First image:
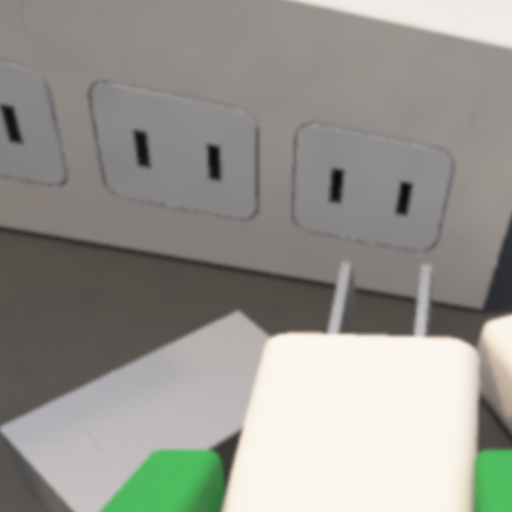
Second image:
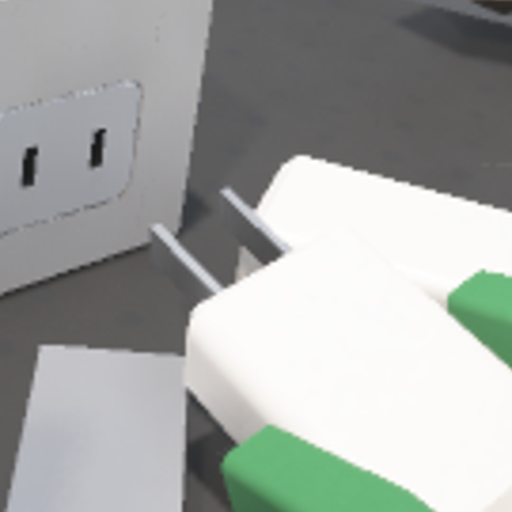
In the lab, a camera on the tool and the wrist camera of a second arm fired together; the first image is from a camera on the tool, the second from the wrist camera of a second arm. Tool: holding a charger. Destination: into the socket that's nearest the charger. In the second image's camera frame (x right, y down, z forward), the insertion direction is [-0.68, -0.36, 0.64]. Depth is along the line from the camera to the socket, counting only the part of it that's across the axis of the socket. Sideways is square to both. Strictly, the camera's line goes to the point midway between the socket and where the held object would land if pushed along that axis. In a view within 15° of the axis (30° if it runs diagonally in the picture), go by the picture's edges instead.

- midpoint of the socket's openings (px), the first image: [370, 192]
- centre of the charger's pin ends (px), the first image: [388, 276]
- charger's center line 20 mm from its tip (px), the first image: [374, 372]
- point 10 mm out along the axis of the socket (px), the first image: [364, 222]
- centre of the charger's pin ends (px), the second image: [187, 220]
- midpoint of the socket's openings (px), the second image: [64, 157]
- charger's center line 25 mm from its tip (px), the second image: [293, 326]
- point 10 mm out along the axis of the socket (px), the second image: [99, 187]
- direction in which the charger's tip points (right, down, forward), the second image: [-0.66, -0.47, 0.59]
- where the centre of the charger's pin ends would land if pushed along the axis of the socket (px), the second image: [93, 143]
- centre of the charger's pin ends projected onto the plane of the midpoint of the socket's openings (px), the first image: [399, 192]
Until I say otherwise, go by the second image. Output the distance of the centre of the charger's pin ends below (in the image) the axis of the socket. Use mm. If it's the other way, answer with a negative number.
-5
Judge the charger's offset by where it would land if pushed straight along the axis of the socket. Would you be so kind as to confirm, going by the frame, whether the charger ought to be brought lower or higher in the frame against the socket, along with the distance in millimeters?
Lower, 5 mm
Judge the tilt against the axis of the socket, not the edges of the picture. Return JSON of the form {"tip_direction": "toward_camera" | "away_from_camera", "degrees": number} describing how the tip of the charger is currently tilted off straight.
{"tip_direction": "toward_camera", "degrees": 5}
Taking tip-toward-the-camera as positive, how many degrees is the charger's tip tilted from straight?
5 degrees
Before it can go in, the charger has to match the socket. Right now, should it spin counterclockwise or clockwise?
clockwise
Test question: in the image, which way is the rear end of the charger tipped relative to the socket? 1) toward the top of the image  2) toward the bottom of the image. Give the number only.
2
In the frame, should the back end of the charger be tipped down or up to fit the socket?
up
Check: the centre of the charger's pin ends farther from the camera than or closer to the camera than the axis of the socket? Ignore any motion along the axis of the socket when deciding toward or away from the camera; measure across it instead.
farther
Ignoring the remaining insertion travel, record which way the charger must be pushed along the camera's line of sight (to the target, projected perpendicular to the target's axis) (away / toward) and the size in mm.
Toward, 3 mm
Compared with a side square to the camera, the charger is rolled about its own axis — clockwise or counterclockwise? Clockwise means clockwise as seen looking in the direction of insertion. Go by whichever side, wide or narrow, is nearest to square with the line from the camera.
clockwise
